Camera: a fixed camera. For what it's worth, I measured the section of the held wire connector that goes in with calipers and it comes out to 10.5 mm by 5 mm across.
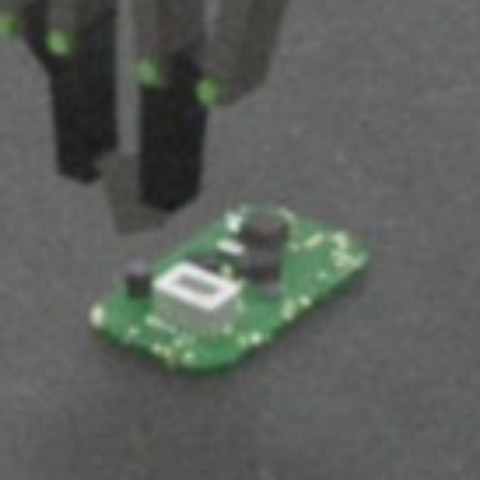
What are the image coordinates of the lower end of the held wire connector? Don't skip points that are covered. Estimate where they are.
(143, 228)
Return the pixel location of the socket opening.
(196, 285)
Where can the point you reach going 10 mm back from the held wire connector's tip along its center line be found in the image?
(131, 184)
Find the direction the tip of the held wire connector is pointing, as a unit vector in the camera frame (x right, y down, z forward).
[0.26, 0.92, 0.30]
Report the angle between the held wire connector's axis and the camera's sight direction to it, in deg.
76
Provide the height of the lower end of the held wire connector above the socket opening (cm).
1.69
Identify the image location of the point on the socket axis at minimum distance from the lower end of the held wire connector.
(195, 219)
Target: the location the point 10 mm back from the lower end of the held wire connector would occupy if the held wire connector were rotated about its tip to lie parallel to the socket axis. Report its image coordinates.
(142, 187)
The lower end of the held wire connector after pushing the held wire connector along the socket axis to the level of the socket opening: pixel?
(145, 294)
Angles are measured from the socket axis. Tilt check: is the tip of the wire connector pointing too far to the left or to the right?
right
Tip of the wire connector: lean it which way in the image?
Left
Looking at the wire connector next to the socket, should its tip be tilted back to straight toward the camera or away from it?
Its tip should be tilted back away from the camera.
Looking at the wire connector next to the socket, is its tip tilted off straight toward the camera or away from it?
Its tip is tilted off toward the camera.
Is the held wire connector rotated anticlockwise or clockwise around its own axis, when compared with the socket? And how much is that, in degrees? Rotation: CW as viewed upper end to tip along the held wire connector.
Hard to tell from this view: probably between 3° clockwise and 29° anticlockwise. I'd look again from closer, or from another side.
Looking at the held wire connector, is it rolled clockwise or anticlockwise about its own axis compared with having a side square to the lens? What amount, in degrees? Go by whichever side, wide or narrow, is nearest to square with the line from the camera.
Can't tell exactly from this view: somewhere between 43° clockwise and 10° clockwise. I'd look again from closer, or from another side.
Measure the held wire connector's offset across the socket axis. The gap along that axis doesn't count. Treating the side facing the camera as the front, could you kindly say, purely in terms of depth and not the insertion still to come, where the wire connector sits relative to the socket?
In front of it
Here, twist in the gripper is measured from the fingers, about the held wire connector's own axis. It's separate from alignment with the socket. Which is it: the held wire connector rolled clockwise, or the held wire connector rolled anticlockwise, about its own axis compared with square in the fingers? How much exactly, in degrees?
Unclear from this view: somewhere between 10° anticlockwise and 42° anticlockwise. I'd look again from closer, or from another side.
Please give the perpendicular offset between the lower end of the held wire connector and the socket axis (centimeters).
1.16
